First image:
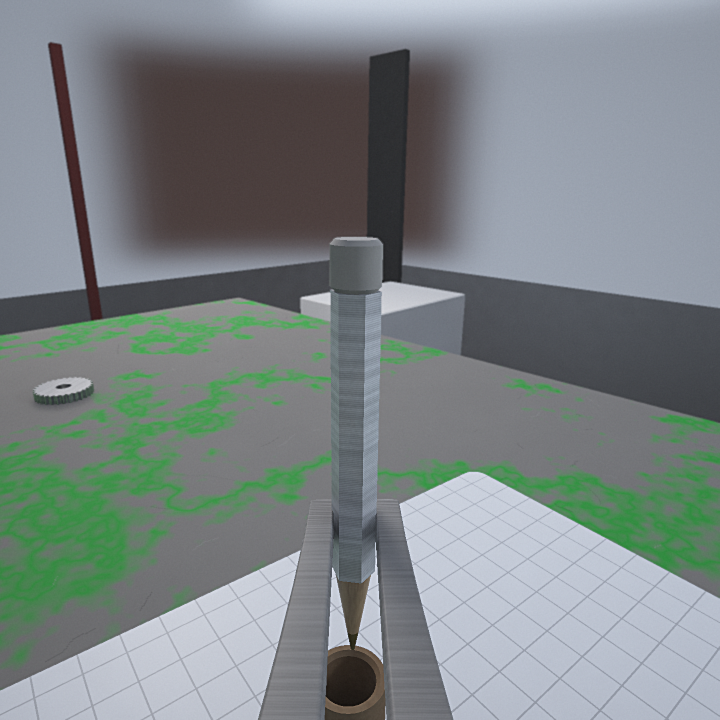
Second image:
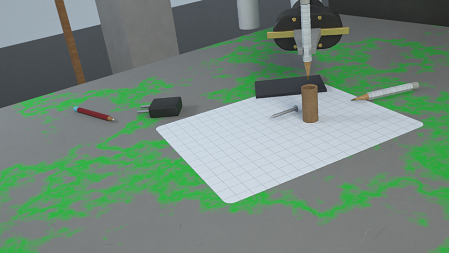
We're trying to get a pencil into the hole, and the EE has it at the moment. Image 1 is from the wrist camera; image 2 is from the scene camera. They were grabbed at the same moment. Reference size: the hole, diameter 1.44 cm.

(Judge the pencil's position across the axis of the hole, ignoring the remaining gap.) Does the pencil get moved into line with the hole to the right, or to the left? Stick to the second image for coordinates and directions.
right
